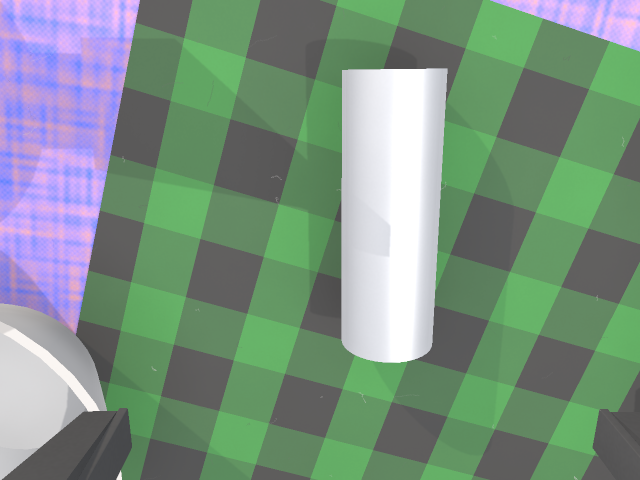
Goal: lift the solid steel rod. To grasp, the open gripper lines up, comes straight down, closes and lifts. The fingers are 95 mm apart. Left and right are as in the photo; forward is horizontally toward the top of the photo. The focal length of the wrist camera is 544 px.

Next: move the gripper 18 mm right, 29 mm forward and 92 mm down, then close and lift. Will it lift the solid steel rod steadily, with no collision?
Yes

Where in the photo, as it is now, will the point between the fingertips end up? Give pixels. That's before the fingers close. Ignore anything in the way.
(393, 193)

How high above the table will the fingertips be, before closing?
16 mm

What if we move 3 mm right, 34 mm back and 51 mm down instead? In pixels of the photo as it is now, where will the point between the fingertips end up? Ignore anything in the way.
(356, 420)

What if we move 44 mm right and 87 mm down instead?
(465, 275)

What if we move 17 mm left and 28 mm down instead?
(286, 359)

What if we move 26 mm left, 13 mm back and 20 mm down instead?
(251, 423)

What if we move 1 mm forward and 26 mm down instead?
(354, 357)

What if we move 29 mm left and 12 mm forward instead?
(218, 374)

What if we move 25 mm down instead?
(355, 365)
